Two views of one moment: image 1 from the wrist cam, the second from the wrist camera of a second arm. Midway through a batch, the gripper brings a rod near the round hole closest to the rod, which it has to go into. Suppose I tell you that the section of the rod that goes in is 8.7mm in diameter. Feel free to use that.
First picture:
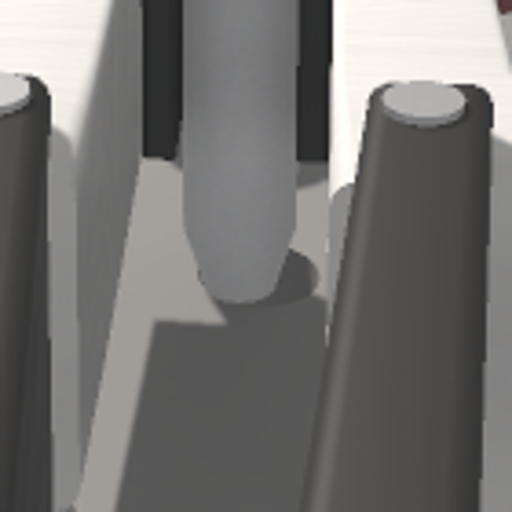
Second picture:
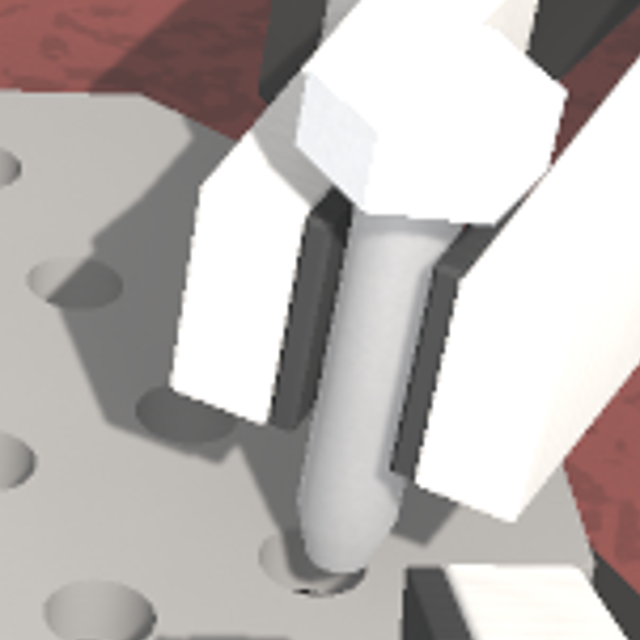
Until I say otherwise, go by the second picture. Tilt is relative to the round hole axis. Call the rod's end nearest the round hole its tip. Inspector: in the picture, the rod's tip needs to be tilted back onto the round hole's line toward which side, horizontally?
Right

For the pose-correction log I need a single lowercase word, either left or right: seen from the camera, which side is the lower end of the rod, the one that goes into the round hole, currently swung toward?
left

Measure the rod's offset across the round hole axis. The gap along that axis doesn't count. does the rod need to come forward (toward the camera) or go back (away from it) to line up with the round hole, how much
forward, 1.5 mm

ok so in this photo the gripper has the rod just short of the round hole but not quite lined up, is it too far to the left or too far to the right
too far to the right
